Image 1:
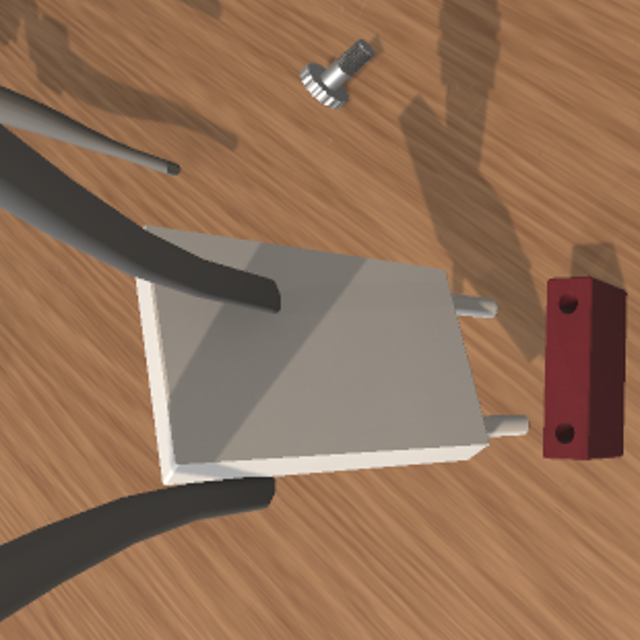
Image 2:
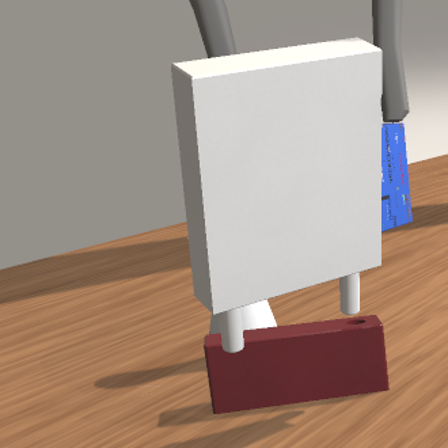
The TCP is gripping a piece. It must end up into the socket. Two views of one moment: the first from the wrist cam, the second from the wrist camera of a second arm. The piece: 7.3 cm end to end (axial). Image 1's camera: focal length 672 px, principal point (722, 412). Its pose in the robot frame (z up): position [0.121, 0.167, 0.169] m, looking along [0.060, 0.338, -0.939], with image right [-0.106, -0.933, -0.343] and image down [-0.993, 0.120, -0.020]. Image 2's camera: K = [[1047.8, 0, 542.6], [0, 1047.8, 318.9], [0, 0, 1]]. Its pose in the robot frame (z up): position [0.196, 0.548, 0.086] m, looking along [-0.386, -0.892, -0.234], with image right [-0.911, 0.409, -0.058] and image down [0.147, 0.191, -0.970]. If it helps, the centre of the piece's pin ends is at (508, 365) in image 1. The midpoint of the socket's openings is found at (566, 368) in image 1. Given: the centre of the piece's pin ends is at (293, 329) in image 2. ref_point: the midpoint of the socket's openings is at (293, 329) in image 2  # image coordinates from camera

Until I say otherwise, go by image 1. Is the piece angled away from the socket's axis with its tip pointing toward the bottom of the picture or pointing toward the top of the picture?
Up

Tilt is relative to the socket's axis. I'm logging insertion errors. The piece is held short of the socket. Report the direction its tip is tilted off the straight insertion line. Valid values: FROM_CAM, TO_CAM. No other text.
TO_CAM

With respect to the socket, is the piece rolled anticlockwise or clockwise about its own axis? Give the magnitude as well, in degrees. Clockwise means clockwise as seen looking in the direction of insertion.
Anticlockwise, 24°

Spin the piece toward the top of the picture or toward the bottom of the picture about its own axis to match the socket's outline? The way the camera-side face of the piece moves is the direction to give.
Down

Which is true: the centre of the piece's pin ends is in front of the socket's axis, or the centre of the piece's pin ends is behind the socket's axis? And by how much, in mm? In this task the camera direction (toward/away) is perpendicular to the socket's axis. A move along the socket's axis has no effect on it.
Behind, 15.3 mm

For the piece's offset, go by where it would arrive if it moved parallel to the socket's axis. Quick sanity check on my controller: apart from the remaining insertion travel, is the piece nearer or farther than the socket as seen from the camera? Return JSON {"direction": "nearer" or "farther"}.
{"direction": "farther"}

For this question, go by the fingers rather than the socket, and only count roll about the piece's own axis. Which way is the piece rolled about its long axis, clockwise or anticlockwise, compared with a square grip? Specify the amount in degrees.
Anticlockwise, 24°

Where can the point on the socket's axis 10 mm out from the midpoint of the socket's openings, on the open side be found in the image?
(543, 364)

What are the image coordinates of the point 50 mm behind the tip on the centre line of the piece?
(295, 357)

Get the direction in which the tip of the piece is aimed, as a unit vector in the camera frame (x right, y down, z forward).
[0.63, -0.02, 0.77]

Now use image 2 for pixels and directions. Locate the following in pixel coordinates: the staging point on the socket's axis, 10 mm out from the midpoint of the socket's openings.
(289, 294)

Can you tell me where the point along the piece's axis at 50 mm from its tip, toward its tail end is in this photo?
(285, 150)

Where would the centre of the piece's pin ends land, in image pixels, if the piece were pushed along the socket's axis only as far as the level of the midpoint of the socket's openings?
(295, 342)

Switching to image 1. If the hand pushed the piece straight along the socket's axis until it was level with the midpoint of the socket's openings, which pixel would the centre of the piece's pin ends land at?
(517, 366)

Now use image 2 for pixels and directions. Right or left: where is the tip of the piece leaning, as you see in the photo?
left

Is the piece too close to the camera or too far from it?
Too close

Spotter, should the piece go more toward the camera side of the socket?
No
